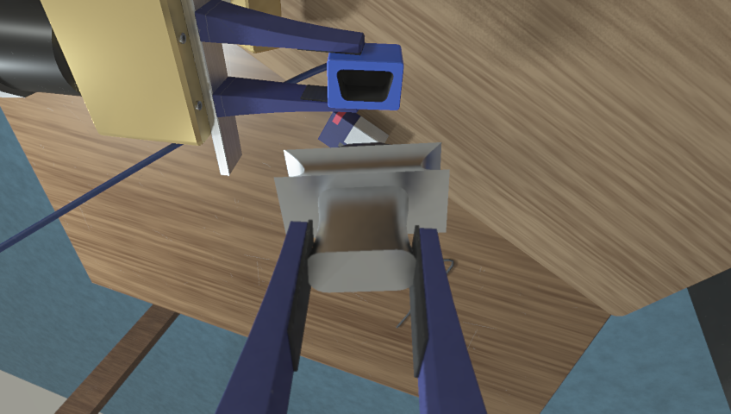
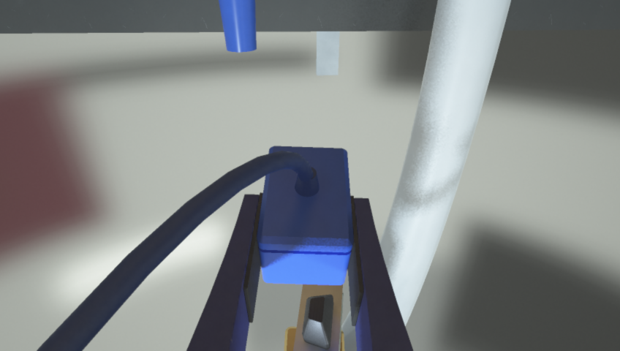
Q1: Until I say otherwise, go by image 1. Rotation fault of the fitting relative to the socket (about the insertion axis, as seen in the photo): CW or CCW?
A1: CCW
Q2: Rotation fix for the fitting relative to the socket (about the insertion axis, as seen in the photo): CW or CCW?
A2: CW
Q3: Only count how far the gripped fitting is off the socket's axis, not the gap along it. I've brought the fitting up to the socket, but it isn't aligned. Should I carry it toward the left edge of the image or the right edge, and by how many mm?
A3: The left edge, 0.6 mm
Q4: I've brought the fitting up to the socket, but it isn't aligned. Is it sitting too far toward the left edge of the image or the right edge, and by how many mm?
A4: The right edge, 0.6 mm
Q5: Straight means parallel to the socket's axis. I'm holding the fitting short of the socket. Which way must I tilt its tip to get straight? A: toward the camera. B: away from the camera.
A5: A
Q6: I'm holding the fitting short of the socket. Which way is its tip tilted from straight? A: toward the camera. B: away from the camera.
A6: B
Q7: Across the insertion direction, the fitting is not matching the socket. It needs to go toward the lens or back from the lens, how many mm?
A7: Back from the lens, 6.3 mm.
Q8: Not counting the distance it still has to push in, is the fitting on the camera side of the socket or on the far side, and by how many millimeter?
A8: On the camera side, 6.3 mm.
